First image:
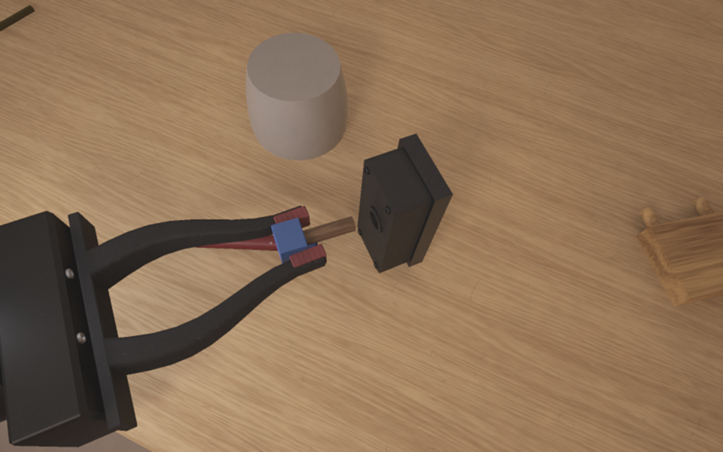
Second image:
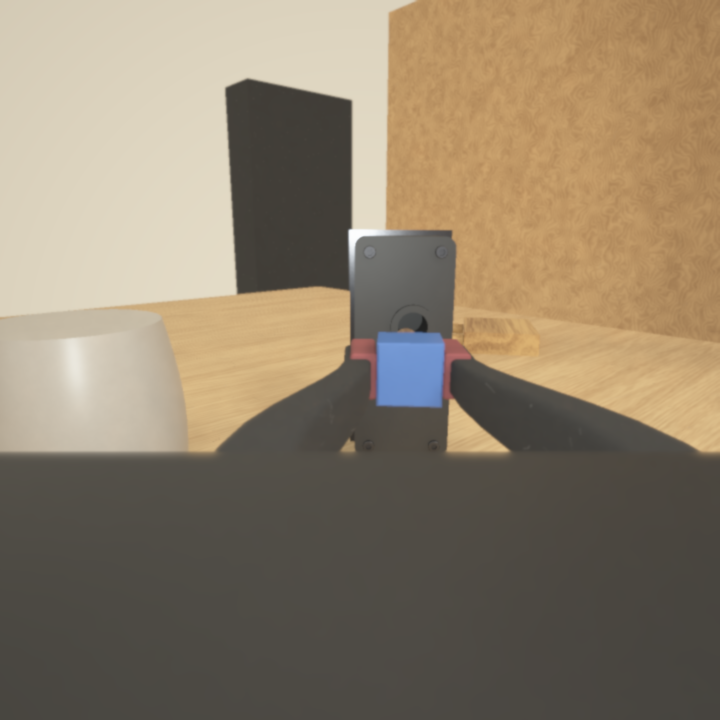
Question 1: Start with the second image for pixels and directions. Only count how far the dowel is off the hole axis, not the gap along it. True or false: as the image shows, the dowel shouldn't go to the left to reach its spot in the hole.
True

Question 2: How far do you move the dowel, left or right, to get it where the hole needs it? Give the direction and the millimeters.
4 mm right

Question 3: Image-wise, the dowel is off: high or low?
Low

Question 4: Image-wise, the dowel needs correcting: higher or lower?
Higher

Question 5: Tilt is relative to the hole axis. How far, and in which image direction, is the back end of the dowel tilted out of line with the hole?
4° to the left

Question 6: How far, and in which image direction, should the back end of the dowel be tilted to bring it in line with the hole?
4° to the right

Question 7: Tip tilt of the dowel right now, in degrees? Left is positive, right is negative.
-4°
